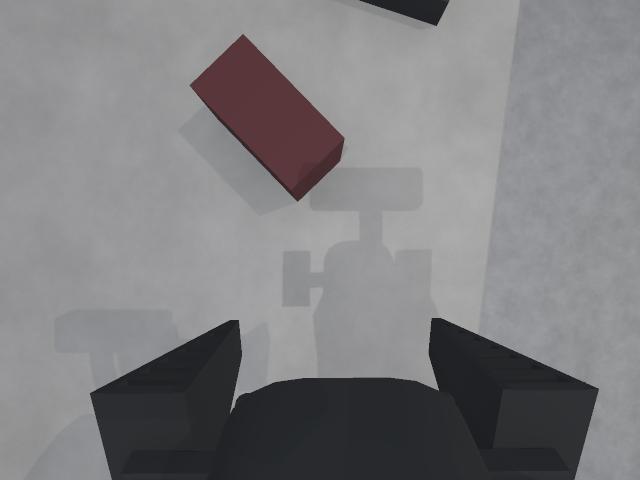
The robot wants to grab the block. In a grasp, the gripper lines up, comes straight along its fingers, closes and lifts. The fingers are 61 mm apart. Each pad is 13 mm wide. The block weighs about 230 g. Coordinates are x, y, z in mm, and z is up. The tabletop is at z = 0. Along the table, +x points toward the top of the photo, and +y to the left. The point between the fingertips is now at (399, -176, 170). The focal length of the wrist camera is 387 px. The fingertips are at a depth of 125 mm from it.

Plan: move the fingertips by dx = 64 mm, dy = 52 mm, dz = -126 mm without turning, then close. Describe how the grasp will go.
A finger hits the block on the way in.

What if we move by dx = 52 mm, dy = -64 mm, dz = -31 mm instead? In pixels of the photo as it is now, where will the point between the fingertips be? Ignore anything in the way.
(491, 190)

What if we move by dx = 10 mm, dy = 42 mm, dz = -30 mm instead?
(227, 293)

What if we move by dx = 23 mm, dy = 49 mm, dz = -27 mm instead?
(209, 261)

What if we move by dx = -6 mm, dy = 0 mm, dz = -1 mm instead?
(334, 356)

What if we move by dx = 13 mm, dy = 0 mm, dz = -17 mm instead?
(333, 290)

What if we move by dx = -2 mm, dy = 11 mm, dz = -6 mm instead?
(301, 337)

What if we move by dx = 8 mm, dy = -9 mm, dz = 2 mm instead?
(362, 313)

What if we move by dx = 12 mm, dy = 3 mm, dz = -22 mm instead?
(324, 290)
